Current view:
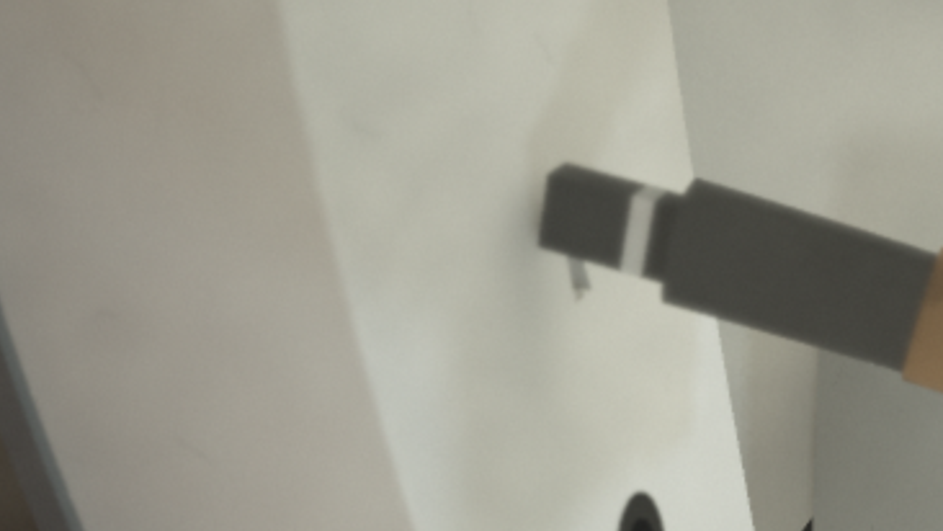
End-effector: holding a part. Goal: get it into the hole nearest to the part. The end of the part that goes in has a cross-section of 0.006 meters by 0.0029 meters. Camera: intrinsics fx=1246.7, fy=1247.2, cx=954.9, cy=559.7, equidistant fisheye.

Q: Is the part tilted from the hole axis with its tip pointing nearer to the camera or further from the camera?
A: Nearer

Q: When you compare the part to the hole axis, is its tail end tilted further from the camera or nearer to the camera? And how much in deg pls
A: Further, 5 degrees

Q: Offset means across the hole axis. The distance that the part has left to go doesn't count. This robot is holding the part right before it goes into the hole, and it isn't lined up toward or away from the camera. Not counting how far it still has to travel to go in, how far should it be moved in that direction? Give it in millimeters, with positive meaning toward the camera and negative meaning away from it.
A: -7.3 mm

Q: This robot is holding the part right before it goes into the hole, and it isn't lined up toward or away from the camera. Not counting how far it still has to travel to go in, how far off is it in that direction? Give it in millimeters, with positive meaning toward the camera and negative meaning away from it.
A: +7.3 mm

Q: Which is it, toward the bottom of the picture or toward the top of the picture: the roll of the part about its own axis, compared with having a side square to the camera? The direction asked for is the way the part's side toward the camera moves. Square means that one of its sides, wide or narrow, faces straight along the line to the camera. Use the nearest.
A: Down

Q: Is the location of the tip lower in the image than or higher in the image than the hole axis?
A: Higher

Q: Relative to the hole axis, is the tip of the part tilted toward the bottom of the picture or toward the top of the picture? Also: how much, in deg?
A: Up, 20 degrees

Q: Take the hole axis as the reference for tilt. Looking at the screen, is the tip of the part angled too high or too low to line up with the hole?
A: Too high

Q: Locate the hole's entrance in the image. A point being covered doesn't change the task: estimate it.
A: (576,258)

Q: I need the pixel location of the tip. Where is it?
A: (549,204)

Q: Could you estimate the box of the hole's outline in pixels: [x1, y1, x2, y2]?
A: [560, 216, 590, 301]

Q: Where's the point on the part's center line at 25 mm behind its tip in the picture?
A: (870,298)

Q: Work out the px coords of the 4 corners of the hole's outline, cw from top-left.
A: (560,227), (576,216), (590,288), (575,301)

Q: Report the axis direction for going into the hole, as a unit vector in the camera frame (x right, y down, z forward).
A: [-0.99, 0.00, 0.15]

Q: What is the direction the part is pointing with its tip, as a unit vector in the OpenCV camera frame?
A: [-0.95, -0.31, -0.03]

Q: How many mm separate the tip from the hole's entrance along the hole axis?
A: 1.7 mm

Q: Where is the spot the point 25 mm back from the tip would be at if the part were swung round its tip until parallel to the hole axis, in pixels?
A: (880,175)
